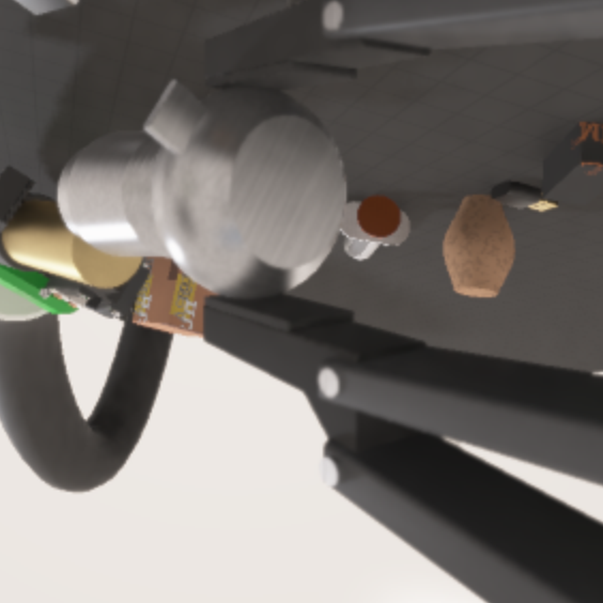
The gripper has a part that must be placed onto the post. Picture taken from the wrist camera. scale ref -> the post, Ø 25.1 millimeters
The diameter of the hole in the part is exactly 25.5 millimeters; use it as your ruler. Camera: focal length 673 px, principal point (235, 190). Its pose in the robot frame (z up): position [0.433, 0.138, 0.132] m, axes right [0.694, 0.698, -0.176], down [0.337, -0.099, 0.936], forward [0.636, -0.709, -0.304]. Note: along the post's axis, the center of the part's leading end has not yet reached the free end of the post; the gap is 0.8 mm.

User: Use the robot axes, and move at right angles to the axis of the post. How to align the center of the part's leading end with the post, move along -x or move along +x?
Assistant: +x
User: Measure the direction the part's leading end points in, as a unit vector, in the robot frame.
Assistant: [0.09, -0.99, -0.13]
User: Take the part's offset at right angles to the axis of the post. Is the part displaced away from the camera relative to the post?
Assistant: No
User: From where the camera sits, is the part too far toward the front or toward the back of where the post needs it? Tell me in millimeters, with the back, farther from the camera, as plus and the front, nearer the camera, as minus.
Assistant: -4 mm
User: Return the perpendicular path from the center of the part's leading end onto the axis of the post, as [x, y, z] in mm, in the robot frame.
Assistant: [7.1, -1.9, 15.2]
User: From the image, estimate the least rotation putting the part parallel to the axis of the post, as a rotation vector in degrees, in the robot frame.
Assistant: [2, 0, -1]
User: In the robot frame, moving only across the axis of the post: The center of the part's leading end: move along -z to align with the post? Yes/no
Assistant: no
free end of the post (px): (109, 247)
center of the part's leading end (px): (106, 194)
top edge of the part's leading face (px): (113, 143)
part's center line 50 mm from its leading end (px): (196, 192)
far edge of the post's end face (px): (143, 251)
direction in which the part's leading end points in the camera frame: [-0.60, 0.01, 0.80]
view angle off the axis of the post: 28°
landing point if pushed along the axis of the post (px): (105, 194)
